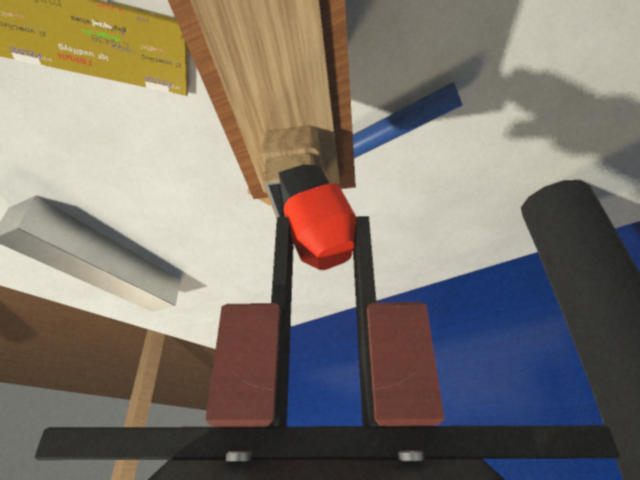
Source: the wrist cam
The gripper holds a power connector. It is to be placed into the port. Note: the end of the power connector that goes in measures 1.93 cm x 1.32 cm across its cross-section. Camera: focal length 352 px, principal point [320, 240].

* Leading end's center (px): [300, 185]
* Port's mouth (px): [294, 201]
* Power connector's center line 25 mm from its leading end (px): [331, 248]
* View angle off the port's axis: 50°
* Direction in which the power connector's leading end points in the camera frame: [-0.38, -0.80, 0.47]
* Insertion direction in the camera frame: [-0.04, -0.83, 0.56]
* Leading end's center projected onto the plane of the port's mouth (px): [300, 179]
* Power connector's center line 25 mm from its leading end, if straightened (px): [301, 251]
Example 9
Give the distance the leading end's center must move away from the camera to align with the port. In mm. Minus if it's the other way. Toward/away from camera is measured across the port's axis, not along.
11.3
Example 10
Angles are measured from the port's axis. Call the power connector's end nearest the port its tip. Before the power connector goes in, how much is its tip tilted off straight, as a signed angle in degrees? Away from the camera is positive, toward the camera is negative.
-3°
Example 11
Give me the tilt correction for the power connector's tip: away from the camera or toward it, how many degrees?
Away from the camera, 3°
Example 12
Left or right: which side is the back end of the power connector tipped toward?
Right
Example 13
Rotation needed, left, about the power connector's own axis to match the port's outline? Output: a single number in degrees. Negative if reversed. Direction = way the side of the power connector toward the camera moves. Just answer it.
5
